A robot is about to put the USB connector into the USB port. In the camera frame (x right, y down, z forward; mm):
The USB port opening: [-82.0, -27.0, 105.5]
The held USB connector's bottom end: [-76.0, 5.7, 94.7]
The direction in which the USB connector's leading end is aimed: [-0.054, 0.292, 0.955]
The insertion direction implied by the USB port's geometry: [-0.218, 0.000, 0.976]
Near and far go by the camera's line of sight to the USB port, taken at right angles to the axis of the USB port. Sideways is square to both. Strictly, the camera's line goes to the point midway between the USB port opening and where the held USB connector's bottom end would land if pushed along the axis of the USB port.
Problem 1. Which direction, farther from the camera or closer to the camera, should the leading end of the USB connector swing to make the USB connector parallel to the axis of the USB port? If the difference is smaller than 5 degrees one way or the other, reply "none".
Farther
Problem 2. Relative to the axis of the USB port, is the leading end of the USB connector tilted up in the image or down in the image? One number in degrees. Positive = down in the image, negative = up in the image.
15
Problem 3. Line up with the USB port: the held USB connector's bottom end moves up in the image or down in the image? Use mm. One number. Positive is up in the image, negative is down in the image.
31.4
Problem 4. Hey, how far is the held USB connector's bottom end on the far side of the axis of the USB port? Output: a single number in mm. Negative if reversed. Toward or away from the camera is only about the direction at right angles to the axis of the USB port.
-9.6
